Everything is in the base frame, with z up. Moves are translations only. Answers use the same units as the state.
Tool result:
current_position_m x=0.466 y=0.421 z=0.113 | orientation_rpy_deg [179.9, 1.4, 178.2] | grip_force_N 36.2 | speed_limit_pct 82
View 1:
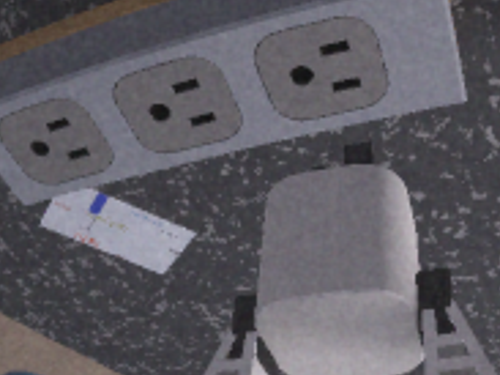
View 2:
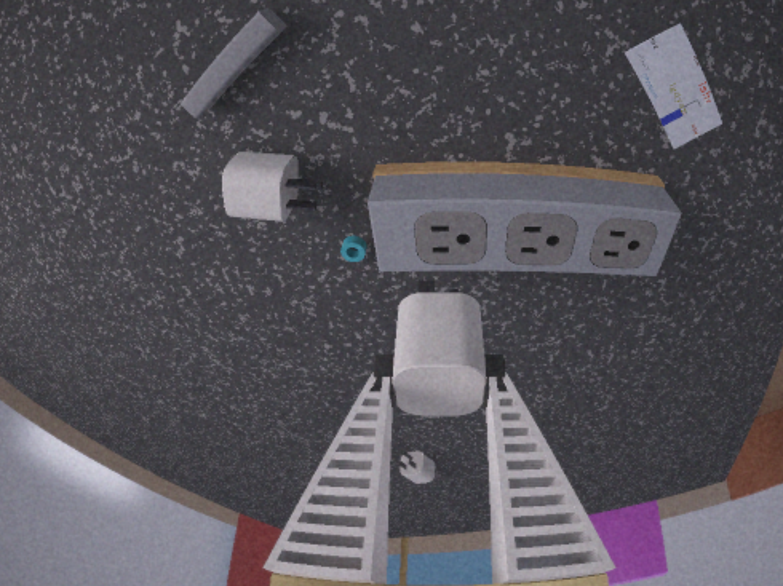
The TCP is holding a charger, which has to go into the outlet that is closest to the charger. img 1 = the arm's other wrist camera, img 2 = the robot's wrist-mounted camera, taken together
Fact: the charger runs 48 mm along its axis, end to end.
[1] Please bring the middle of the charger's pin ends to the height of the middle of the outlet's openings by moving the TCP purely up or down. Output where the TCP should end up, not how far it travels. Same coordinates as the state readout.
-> x=0.466 y=0.421 z=0.074

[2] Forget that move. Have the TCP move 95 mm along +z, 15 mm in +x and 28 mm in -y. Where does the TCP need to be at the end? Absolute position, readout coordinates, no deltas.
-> x=0.481 y=0.393 z=0.208
